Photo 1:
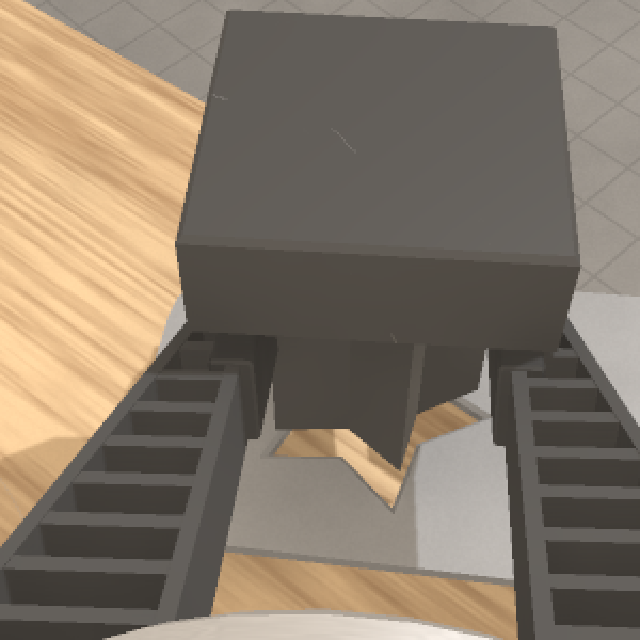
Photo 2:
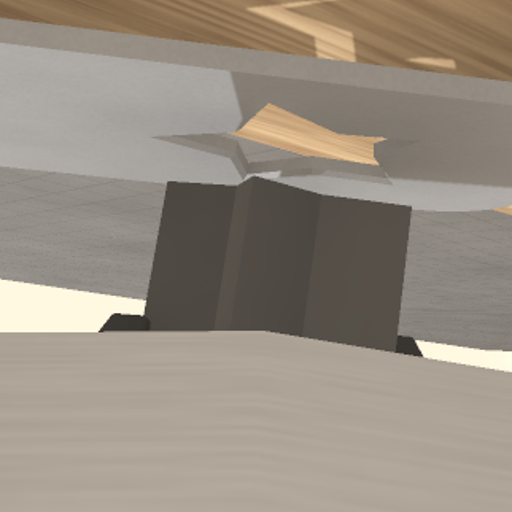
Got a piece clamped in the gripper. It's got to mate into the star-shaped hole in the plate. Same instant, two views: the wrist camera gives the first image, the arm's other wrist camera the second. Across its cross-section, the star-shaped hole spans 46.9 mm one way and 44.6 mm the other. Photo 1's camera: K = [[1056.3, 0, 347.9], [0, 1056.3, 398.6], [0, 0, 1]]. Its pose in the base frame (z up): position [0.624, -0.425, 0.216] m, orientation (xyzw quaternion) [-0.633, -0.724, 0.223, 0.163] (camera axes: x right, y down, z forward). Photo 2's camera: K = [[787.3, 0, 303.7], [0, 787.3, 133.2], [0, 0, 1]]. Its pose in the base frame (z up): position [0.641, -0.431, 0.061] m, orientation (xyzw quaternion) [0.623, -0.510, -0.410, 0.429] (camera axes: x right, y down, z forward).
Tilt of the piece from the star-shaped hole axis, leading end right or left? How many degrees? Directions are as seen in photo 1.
4 degrees left
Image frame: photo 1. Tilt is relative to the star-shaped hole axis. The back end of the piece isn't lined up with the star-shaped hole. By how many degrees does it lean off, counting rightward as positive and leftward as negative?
+4°
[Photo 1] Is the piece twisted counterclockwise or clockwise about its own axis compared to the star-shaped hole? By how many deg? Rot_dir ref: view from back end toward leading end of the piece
5 degrees counterclockwise
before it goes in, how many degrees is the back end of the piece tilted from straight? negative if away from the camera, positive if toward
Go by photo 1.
-5°
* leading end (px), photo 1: [369, 383]
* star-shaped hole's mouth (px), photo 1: [370, 404]
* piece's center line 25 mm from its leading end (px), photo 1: [374, 302]
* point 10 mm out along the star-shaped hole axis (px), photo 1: [369, 379]
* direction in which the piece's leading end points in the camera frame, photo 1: [-0.02, 0.60, 0.80]
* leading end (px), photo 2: [295, 199]
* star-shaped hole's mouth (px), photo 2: [299, 153]
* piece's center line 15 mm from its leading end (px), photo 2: [283, 285]
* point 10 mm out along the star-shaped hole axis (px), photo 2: [294, 208]
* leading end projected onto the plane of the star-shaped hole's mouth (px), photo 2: [299, 153]
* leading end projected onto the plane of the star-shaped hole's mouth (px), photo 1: [370, 404]
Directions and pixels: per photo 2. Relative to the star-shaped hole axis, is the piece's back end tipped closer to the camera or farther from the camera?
farther
